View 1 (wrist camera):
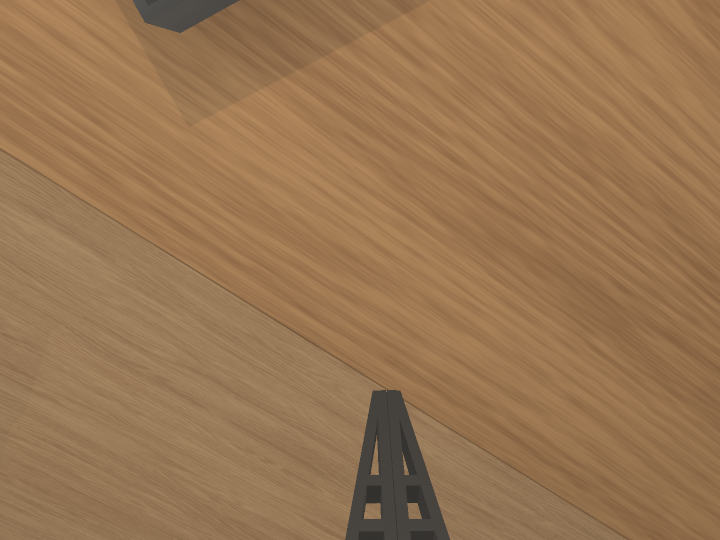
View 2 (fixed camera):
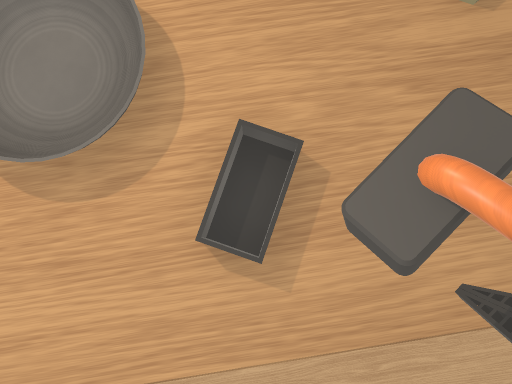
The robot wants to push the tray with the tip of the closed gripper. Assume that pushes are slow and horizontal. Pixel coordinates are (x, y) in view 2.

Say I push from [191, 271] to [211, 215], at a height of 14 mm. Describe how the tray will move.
It slides, and turns clockwise by about 10° (seen from above).
